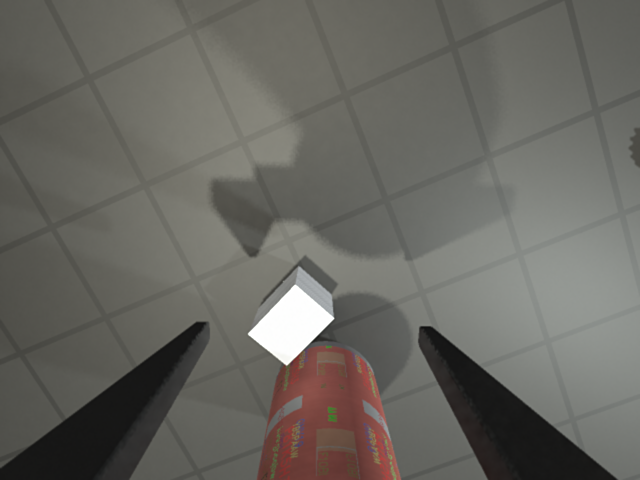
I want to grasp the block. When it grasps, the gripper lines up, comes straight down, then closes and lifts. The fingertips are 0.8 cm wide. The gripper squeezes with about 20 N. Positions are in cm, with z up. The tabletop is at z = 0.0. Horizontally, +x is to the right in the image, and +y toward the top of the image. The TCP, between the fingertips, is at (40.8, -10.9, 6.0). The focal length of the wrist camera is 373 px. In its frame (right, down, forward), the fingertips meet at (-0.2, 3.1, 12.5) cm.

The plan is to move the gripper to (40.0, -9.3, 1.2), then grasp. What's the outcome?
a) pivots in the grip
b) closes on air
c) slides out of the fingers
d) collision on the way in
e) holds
b

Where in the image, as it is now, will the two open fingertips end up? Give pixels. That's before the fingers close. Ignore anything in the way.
(221, 248) and (376, 252)

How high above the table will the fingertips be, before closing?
1.2 cm

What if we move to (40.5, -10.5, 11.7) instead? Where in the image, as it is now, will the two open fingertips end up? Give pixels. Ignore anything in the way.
(107, 450) and (486, 457)

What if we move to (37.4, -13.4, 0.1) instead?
(179, 321) and (318, 324)
